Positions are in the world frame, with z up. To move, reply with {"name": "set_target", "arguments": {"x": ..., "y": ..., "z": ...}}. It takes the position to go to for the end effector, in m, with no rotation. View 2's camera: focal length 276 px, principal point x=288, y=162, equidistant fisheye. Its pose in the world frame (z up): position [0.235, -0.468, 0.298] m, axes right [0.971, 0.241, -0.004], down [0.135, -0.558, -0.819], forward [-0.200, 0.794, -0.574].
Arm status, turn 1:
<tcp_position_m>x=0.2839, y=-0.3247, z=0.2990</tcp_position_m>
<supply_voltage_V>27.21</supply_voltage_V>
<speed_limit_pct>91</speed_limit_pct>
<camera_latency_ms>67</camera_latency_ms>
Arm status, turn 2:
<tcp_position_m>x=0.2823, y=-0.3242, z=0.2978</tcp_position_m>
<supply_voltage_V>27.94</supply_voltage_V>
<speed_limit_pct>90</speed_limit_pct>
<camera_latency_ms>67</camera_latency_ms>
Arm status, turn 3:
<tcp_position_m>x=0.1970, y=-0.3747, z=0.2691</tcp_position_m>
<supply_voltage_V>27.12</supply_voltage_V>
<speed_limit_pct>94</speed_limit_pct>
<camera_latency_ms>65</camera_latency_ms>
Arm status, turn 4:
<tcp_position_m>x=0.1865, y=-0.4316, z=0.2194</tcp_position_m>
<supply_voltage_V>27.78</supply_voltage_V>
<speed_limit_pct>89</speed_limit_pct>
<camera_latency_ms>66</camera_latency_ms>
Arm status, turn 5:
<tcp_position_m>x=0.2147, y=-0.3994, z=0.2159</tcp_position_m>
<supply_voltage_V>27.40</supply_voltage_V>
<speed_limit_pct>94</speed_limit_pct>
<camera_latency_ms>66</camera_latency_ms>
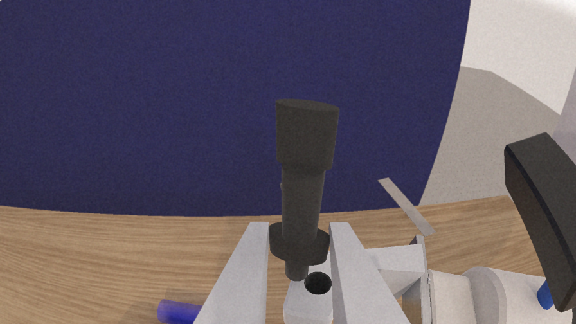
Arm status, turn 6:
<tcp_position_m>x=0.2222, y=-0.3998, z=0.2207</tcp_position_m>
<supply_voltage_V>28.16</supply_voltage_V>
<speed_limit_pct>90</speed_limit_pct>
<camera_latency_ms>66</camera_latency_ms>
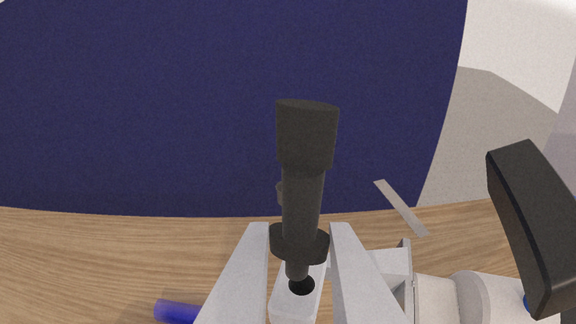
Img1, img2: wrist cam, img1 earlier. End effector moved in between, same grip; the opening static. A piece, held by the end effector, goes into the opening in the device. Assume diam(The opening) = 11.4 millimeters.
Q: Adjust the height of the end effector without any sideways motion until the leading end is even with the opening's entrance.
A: {"name": "set_target", "arguments": {"x": 0.2222, "y": -0.3998, "z": 0.2132}}
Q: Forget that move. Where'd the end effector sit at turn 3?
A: x=0.1970, y=-0.3747, z=0.2691
